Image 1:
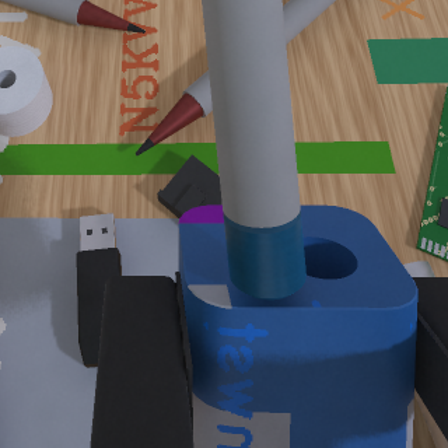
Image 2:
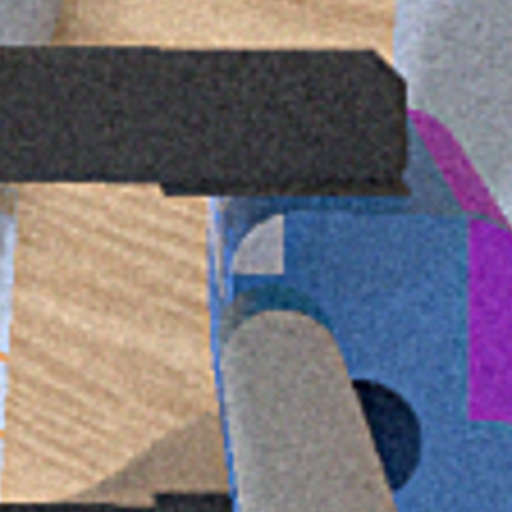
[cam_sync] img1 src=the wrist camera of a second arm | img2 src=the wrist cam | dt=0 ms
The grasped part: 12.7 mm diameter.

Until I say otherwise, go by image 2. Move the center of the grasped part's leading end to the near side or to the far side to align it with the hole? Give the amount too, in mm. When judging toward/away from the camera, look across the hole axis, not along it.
13.4 mm to the far side
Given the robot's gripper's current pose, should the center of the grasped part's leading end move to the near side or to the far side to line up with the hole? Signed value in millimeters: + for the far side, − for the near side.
13.4
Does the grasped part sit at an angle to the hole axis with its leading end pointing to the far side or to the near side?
far side
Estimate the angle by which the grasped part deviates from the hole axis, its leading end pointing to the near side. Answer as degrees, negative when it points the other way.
-6.1
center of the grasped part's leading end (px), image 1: x=267, y=278
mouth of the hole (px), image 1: x=319, y=256
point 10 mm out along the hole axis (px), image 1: x=320, y=204
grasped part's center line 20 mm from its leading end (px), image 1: x=257, y=165
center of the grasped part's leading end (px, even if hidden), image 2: x=274, y=340
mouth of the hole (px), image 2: x=361, y=439
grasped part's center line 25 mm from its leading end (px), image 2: x=291, y=406
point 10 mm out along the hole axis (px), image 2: x=373, y=478
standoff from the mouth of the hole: 1.9 mm
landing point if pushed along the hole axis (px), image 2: x=273, y=334
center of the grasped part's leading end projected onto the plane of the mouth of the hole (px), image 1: x=267, y=289
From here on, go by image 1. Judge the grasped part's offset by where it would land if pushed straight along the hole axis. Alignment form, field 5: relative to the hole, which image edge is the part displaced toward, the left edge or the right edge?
Left edge
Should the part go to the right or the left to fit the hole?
It should go to the right.
